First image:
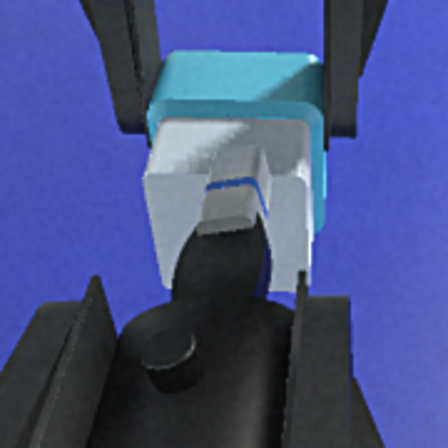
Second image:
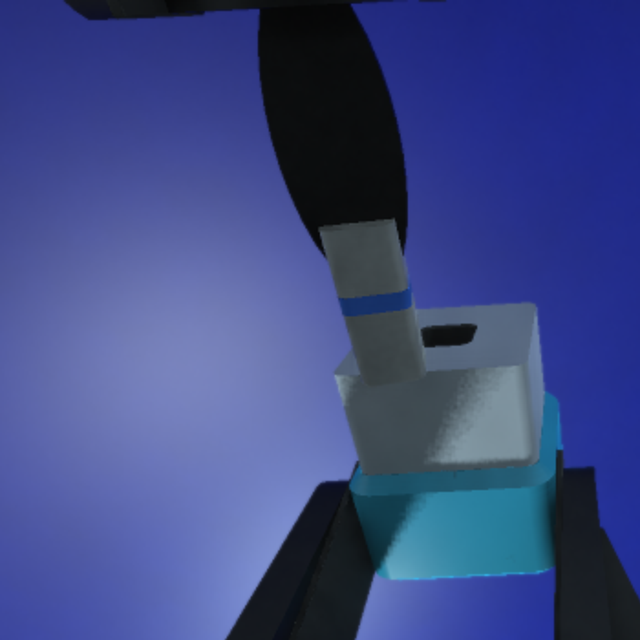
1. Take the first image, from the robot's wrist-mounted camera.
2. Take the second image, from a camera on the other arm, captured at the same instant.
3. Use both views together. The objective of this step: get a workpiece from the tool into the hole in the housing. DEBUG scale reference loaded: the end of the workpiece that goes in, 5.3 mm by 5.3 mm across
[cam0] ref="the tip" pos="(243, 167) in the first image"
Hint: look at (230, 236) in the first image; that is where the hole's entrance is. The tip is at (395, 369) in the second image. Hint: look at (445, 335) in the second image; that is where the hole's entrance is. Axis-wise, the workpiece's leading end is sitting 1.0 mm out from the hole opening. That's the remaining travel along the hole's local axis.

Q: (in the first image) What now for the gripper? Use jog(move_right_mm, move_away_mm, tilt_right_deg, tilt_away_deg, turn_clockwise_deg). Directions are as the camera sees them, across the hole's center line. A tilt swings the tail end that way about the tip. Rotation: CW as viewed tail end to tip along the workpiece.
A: jog(-0.2, 10.7, 1, 4, 12)

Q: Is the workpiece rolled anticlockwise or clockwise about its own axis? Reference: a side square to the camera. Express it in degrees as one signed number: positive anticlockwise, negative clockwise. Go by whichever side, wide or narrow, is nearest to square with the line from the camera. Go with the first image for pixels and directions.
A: 24

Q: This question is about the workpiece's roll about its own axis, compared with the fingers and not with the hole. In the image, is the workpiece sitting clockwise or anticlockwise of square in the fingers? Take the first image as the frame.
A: anticlockwise

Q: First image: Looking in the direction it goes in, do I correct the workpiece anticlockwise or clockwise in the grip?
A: clockwise

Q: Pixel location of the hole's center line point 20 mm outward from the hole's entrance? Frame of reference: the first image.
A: (210, 372)

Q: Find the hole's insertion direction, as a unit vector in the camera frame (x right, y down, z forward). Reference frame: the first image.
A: [-0.01, -0.72, 0.70]

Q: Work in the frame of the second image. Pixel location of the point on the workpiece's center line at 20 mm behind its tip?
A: (329, 101)

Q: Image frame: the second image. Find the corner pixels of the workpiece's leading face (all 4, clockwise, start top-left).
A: (365, 360), (425, 352), (427, 379), (361, 389)

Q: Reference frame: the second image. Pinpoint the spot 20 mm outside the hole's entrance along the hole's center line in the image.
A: (404, 106)

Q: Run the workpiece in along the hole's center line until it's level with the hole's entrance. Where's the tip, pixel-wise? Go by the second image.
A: (397, 381)

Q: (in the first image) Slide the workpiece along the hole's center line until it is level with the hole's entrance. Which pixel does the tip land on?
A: (244, 161)

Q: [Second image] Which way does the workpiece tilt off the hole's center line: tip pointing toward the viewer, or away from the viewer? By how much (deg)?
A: away, 4 degrees

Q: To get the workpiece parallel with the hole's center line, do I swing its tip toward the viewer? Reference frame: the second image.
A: yes

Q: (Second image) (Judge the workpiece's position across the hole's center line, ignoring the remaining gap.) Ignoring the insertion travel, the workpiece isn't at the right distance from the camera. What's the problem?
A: It's too close to the camera.

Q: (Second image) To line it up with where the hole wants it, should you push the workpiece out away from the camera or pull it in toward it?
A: Push out
